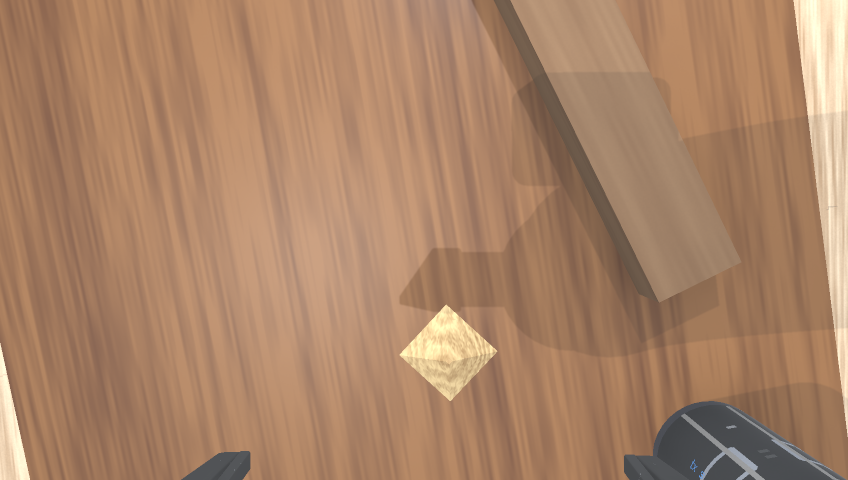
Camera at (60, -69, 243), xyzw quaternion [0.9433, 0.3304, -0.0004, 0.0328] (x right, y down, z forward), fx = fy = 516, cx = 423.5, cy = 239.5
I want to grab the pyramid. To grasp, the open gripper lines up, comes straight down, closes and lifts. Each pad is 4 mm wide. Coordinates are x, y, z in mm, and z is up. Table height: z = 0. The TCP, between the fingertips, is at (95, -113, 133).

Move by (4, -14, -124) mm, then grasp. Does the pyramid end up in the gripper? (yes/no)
no

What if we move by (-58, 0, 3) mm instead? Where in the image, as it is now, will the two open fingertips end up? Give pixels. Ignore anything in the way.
(33, 298) and (414, 299)

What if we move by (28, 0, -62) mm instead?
(381, 422) and (621, 424)
